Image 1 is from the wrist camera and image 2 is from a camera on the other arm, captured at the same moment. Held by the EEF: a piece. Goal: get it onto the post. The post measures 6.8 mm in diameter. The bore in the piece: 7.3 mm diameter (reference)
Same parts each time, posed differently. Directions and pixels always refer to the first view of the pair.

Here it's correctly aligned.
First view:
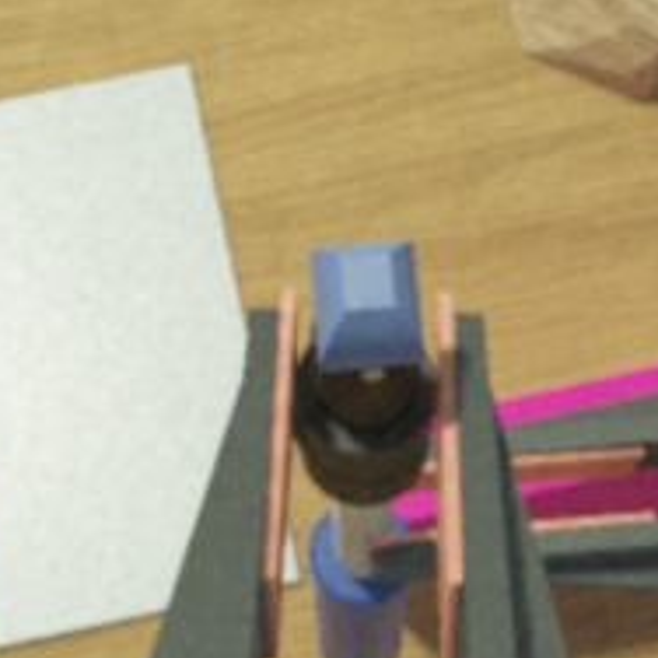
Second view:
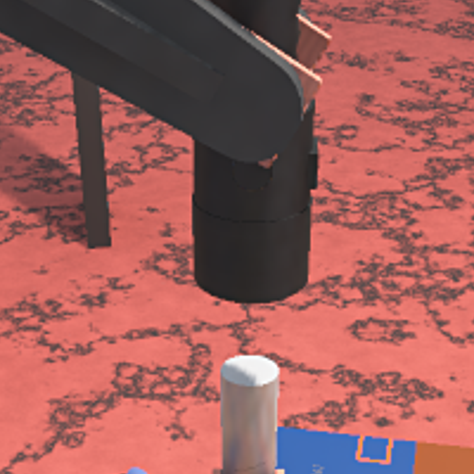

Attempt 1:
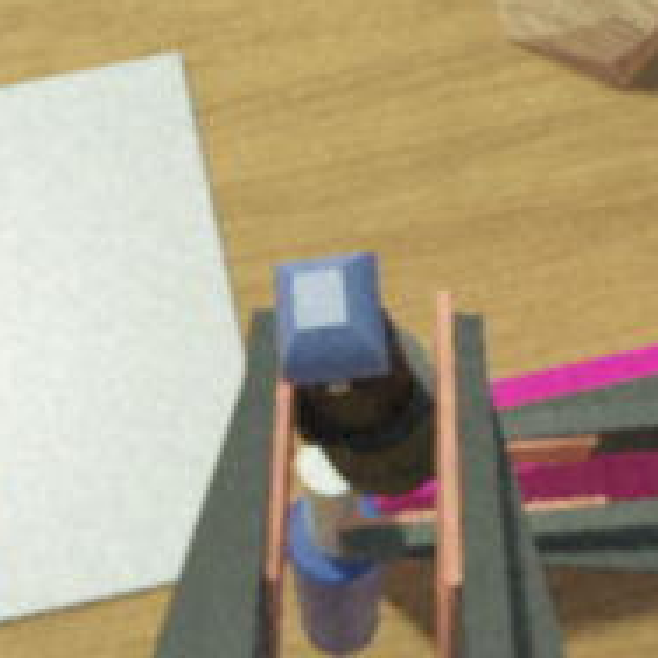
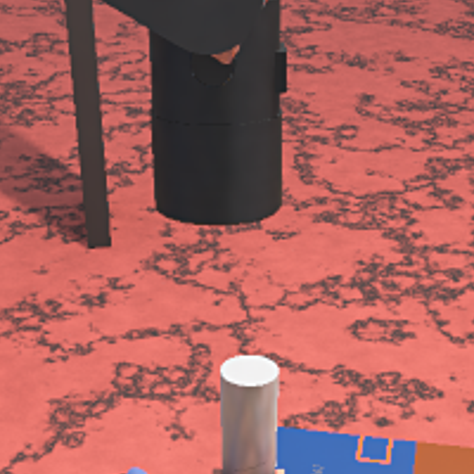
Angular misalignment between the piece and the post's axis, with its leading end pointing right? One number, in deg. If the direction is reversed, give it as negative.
8
